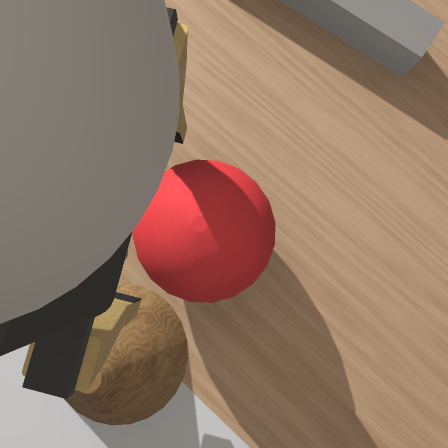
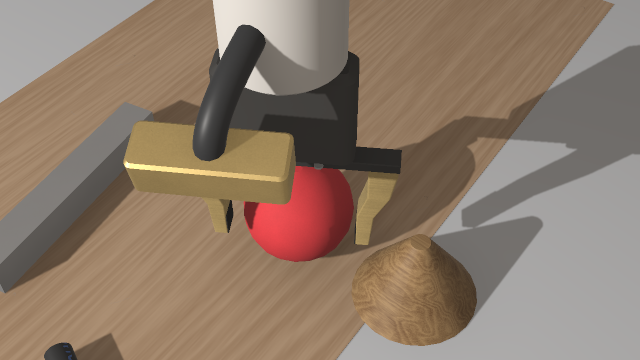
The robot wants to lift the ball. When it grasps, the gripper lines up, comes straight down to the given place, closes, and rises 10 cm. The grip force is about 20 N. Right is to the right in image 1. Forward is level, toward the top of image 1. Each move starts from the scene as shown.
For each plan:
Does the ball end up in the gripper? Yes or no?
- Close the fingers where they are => No
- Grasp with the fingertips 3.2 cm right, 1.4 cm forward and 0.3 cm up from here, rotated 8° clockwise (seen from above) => No
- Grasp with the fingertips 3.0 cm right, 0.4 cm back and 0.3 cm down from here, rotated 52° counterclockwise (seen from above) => Yes
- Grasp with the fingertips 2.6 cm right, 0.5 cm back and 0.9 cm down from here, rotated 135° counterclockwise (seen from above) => Yes
